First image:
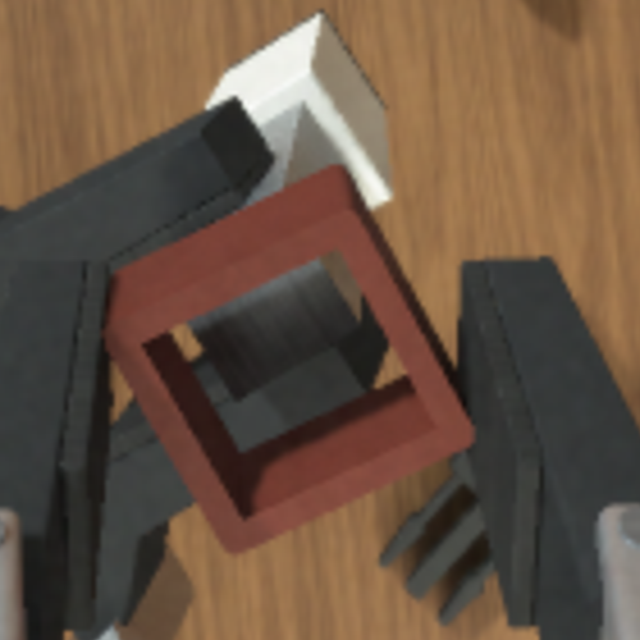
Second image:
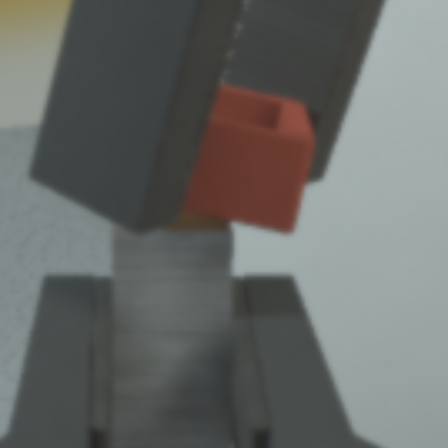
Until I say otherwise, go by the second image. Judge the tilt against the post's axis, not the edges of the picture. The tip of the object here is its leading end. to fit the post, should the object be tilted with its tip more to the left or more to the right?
right
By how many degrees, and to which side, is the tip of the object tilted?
12° to the left
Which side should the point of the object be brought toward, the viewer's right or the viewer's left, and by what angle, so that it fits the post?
The viewer's right, 12°
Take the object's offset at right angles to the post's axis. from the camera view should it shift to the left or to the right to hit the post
to the left
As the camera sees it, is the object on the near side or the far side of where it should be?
the far side
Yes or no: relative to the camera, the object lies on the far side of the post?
Yes
